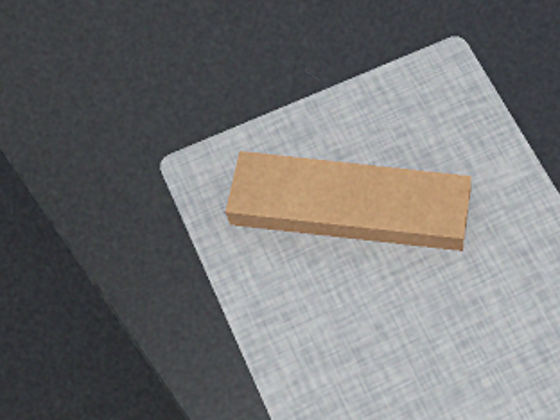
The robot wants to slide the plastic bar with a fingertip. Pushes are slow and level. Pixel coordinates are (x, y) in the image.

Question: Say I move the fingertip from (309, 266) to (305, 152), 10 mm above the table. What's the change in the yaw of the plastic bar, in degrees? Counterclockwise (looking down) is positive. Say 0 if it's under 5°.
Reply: -45
